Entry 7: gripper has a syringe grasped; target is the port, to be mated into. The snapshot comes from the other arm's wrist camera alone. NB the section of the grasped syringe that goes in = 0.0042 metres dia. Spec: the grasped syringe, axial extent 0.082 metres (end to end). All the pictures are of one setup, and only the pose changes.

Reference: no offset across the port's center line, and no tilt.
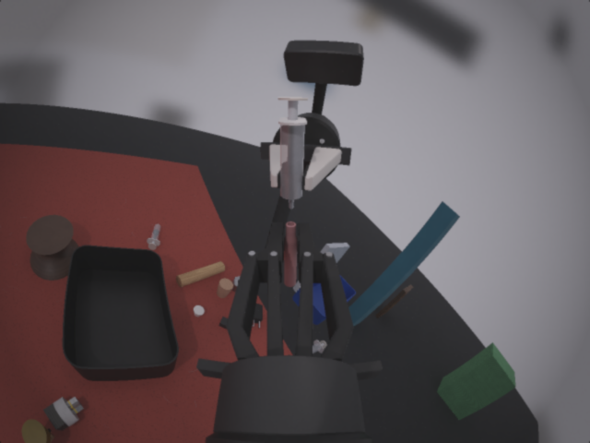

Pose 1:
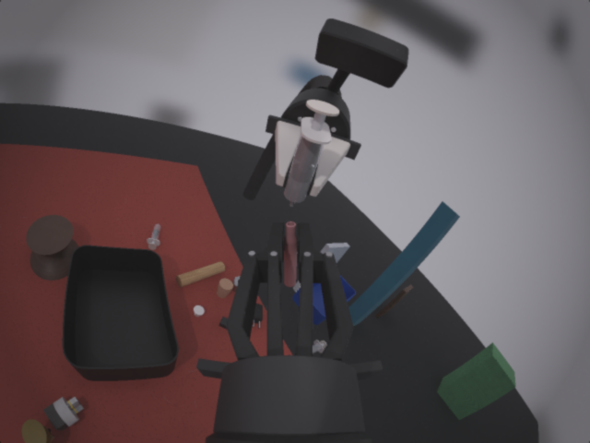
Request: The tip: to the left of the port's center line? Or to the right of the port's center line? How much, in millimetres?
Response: Right, 0.1 mm
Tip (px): [291, 205]

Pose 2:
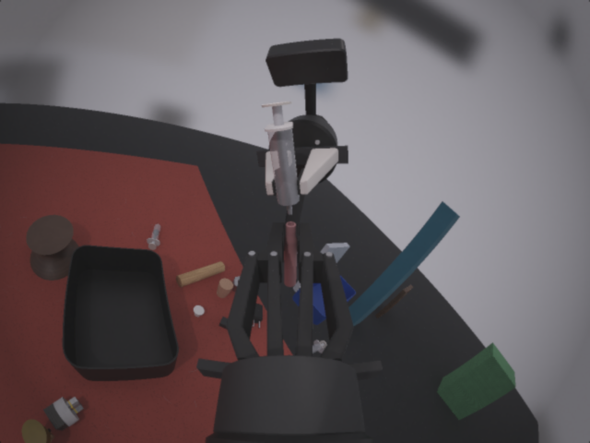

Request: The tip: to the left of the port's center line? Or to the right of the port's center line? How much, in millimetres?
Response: Left, 0.7 mm
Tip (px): [290, 213]

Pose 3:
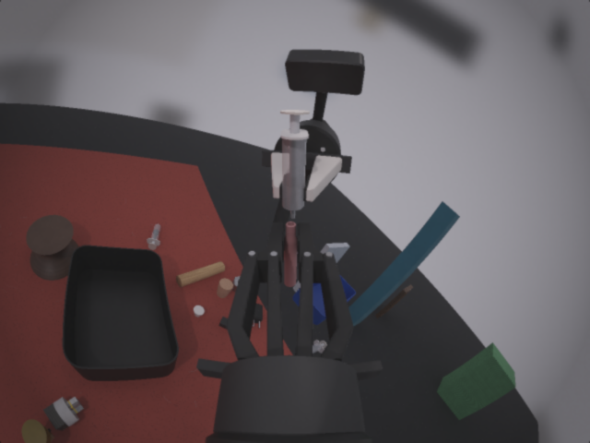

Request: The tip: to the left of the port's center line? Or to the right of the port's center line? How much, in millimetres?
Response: Right, 1.5 mm
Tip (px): [292, 217]

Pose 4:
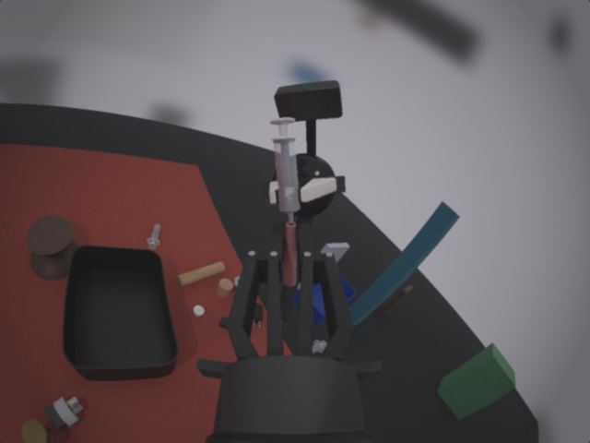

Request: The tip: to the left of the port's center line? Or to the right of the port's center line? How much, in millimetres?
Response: Right, 0.1 mm
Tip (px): [291, 223]

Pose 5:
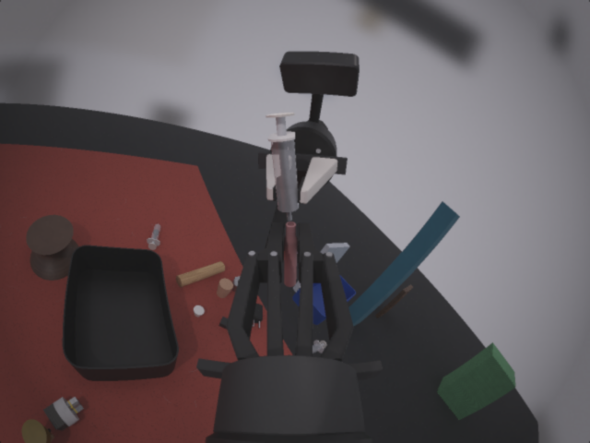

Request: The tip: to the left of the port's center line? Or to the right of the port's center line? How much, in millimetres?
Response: Left, 1.2 mm
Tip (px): [289, 219]

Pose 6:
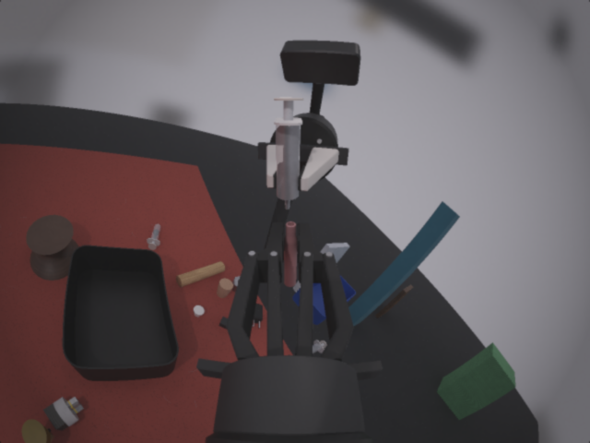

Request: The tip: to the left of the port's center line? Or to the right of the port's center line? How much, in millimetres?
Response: Left, 2.9 mm
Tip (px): [287, 208]
